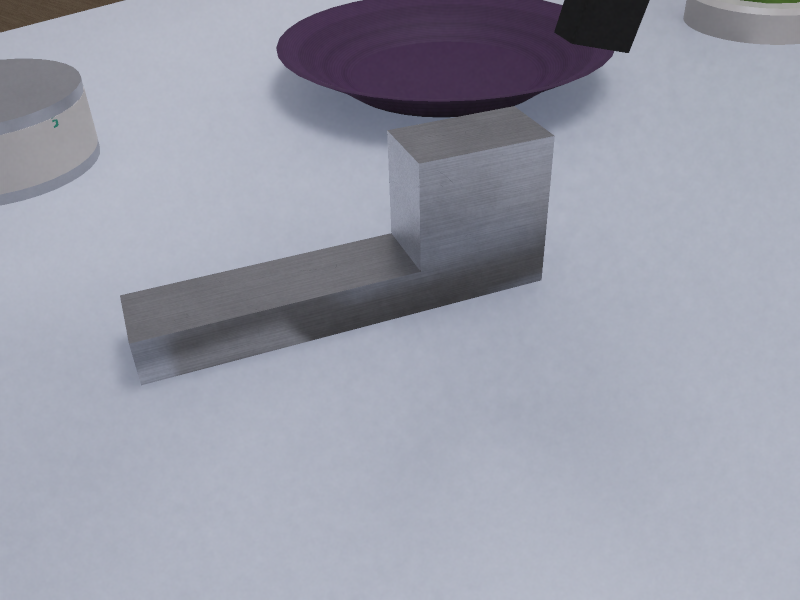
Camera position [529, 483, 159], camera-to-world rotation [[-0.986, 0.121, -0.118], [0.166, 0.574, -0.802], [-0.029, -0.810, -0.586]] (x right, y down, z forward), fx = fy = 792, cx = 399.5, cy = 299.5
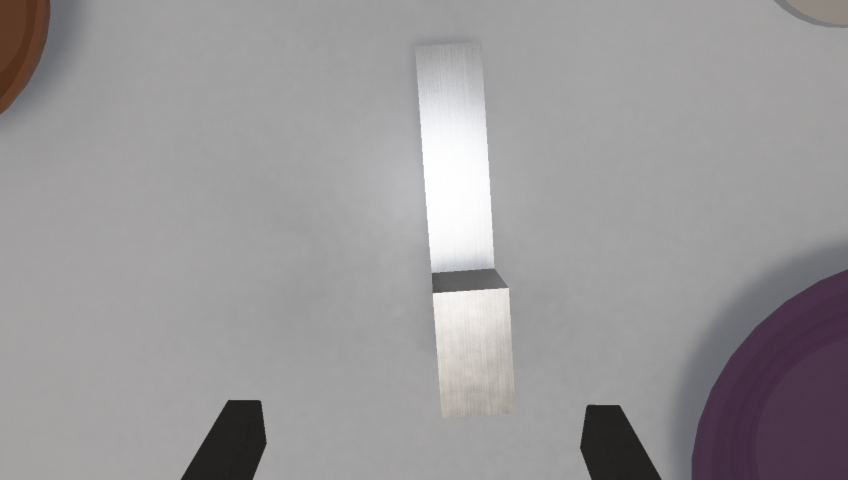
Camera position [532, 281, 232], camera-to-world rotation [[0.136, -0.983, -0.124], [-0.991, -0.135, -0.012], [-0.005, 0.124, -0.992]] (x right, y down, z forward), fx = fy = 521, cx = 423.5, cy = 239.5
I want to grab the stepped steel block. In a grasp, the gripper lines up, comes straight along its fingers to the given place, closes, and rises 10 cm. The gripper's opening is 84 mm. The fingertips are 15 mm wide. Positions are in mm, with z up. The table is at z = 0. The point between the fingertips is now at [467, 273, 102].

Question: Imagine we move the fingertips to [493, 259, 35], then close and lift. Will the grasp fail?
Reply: No.

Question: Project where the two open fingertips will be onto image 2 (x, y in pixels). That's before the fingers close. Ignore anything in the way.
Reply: [359, 282] and [577, 285]
